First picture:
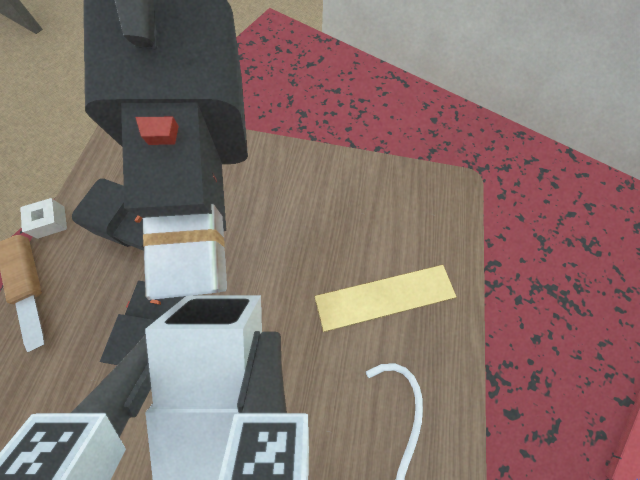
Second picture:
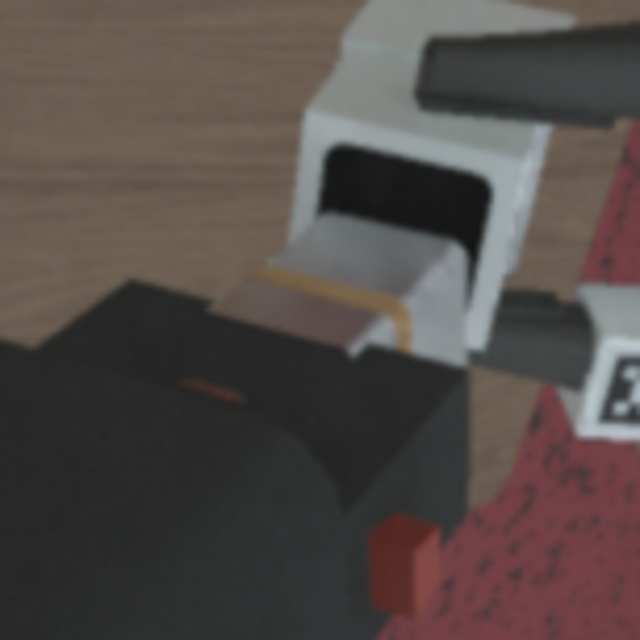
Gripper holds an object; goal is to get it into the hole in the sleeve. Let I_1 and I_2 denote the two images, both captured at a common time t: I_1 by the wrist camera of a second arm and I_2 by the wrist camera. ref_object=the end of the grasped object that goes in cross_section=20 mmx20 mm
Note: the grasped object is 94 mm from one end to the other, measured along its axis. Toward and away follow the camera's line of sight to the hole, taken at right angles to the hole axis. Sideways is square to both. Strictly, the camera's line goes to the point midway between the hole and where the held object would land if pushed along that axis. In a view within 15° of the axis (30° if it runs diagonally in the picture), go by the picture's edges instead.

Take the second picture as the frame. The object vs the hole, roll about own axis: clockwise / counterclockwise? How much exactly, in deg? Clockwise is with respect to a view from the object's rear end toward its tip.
10° counterclockwise

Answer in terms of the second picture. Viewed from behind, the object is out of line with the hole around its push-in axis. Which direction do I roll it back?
Clockwise

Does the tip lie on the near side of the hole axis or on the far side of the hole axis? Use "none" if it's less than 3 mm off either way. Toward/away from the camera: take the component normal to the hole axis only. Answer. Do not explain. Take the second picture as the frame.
far side

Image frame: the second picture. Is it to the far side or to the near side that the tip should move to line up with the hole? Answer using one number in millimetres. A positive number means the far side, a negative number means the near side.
-4.9

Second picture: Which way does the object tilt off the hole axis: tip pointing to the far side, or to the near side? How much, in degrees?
9° to the near side

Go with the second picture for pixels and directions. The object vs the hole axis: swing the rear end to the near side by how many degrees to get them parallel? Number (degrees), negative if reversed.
9
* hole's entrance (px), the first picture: (210, 310)
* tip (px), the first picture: (190, 295)
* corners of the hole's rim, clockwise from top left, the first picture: (160, 324), (191, 298), (251, 298), (235, 324)
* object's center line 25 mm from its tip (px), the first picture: (186, 216)
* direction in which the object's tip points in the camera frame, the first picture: [0.10, 0.99, -0.11]
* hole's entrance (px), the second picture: (398, 235)
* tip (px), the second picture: (395, 296)
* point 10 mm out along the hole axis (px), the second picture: (382, 271)
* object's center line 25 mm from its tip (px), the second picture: (287, 402)
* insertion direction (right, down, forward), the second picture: [0.16, -0.51, 0.84]
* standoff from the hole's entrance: 5.6 mm
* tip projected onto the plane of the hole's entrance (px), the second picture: (404, 275)
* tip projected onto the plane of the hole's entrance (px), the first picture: (192, 312)

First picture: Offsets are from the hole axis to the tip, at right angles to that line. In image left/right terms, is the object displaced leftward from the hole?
Yes

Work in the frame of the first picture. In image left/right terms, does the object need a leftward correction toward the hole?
No
